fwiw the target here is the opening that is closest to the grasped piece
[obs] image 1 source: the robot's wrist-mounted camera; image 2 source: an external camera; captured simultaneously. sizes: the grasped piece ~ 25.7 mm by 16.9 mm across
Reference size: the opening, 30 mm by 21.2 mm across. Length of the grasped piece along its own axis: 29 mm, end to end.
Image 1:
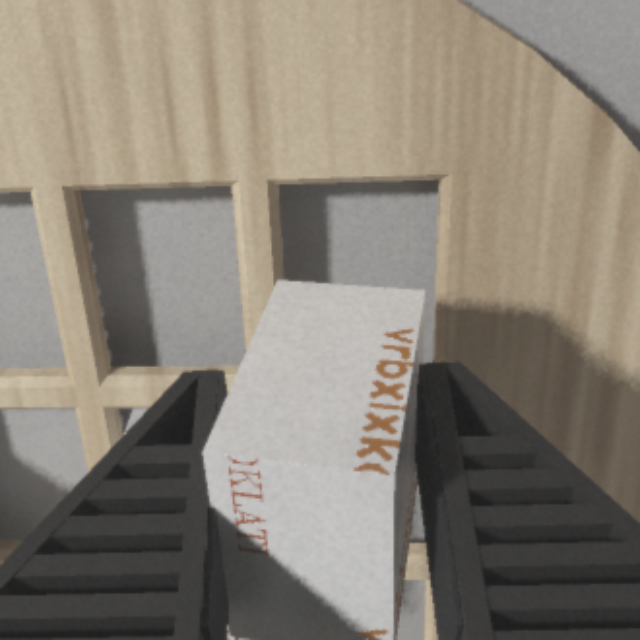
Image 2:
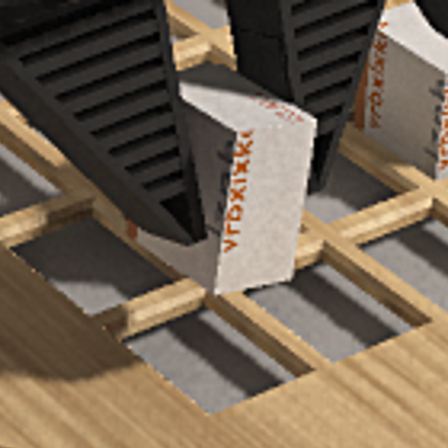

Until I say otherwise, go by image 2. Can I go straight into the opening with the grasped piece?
Not yet. Swing the grasped piece's back end 6 deg left and 9 deg closer to the camera, pivoting on its leading end. Shift the grasped piece 2.8 mm closer to the camera. Then guide it straight in.
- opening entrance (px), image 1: (359, 287)
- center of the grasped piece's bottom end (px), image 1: (352, 374)
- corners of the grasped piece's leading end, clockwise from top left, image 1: (277, 279), (425, 290), (420, 461), (290, 445)
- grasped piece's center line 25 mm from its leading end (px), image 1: (311, 533)
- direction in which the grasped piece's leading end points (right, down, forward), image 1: [0.24, -0.52, 0.82]
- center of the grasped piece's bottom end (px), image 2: (207, 256)
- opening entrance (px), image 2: (207, 347)
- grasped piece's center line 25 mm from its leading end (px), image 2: (227, 118)
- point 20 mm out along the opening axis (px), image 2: (210, 251)
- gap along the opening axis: 17.0 mm
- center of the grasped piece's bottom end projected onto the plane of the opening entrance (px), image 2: (205, 338)
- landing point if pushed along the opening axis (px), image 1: (350, 303)
